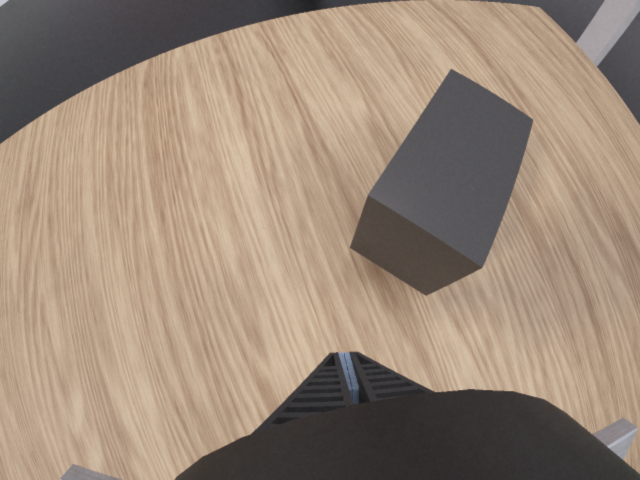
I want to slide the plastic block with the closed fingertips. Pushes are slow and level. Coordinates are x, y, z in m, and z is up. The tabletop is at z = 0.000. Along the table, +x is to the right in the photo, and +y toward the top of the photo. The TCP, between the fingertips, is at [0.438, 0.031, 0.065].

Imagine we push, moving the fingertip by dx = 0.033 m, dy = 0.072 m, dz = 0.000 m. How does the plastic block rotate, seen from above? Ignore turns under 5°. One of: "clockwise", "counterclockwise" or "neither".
clockwise

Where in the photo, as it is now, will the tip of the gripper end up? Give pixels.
[416, 185]

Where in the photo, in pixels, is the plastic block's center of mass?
[443, 183]

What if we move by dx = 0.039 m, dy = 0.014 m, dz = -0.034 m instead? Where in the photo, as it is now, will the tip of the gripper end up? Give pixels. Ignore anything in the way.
[418, 329]

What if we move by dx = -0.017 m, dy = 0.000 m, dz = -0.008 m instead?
[297, 364]

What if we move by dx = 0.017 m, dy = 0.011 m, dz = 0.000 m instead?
[389, 334]
